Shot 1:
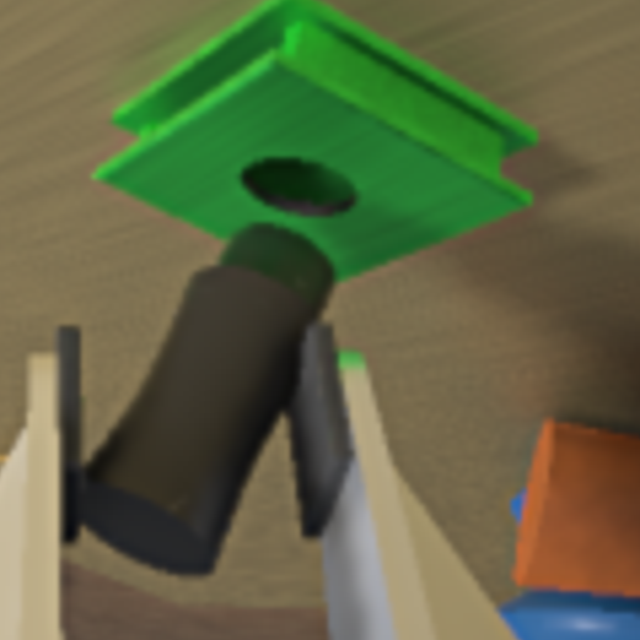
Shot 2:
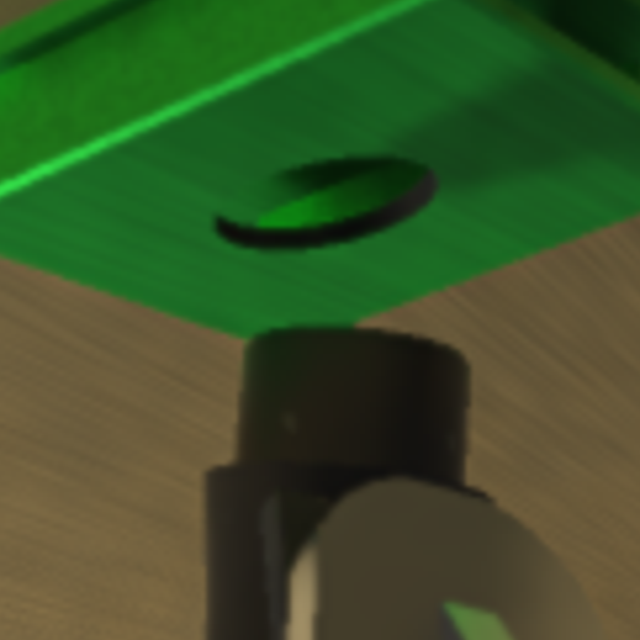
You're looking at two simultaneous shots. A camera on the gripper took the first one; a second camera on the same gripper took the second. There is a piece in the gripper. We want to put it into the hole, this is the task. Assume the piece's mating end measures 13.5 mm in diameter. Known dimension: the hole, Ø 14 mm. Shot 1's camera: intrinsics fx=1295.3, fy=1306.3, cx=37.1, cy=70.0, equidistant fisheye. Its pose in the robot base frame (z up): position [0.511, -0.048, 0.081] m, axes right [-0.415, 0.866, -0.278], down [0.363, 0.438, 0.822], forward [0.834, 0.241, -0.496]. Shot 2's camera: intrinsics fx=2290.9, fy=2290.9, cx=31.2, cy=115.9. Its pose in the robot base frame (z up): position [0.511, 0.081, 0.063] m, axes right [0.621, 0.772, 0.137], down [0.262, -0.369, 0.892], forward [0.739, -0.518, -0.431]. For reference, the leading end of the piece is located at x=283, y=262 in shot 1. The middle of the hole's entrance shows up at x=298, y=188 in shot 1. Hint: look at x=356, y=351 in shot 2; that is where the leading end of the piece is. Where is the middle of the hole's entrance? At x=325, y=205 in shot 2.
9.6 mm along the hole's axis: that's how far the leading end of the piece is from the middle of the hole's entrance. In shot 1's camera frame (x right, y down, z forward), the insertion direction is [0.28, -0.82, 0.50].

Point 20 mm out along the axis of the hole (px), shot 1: x=264, y=346
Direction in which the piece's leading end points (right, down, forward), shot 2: [0.11, -0.95, 0.30]
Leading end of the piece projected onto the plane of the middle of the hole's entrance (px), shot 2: x=325, y=205
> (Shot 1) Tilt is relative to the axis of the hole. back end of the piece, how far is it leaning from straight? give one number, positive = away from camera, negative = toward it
-10.7°
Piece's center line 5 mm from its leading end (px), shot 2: x=350, y=434
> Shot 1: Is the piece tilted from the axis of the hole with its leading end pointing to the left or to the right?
Right
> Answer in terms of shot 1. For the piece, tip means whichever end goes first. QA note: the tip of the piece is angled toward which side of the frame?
Right
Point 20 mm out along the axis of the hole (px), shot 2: x=392, y=520
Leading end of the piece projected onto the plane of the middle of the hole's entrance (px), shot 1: x=299, y=188
